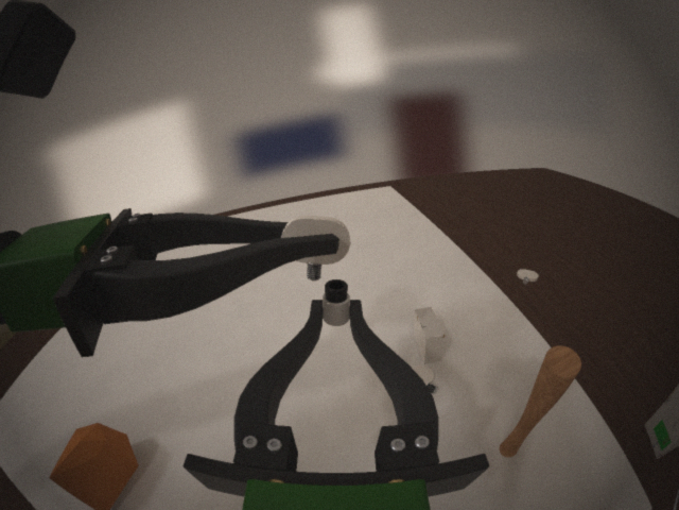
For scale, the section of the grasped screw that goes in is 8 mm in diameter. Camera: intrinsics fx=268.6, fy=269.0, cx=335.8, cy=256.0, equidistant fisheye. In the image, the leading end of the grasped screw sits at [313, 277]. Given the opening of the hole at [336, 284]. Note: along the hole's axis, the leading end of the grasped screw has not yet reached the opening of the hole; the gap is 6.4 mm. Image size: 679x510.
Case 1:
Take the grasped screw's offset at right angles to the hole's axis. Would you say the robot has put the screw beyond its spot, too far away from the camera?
No

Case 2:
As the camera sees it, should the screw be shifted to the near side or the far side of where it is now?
the far side

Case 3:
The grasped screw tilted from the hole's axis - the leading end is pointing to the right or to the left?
left

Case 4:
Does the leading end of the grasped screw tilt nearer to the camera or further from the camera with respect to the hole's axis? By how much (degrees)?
nearer, 1°
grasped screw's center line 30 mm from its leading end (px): [317, 224]
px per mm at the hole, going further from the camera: 1.0
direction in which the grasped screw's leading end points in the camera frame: [-0.09, 0.90, 0.42]
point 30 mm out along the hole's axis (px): [336, 234]
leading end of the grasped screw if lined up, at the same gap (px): [336, 274]
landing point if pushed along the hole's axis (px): [314, 287]
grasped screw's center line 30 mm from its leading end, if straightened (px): [311, 224]
